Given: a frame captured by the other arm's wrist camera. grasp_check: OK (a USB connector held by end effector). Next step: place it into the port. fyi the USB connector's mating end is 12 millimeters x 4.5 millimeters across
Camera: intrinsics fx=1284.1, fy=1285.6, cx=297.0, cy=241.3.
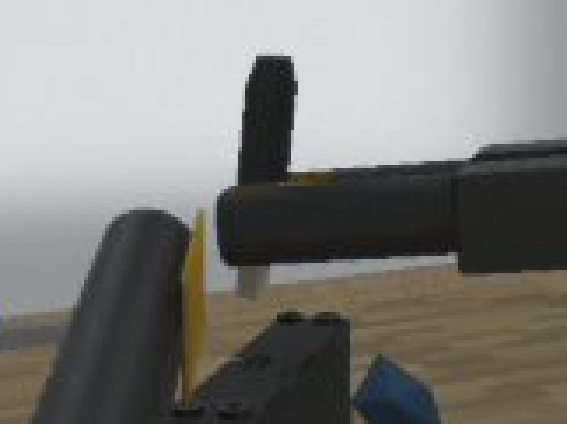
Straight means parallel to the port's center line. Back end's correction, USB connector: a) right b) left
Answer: b
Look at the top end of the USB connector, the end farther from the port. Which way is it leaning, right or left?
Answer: Right
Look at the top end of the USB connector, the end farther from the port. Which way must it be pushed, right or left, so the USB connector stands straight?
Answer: Left
